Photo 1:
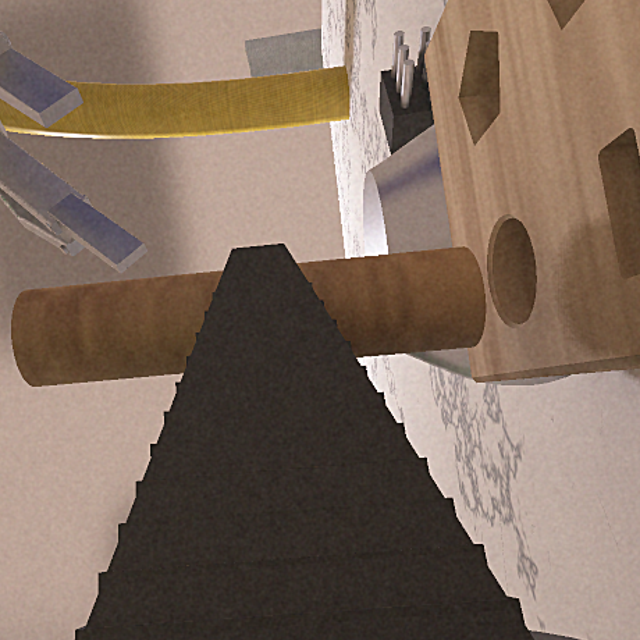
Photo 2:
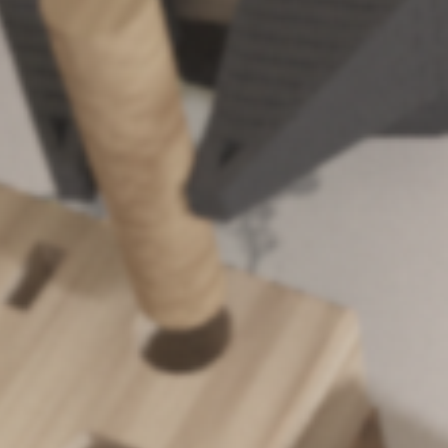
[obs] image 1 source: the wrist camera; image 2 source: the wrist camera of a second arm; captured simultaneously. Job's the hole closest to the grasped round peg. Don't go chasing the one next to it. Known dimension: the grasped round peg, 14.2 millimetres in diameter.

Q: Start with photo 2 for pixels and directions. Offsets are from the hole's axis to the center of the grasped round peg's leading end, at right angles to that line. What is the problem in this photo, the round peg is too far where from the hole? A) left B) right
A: B
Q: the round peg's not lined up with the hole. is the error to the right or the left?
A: to the right
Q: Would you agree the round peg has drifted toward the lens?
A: No
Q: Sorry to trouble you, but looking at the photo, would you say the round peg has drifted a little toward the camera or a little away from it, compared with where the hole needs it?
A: away
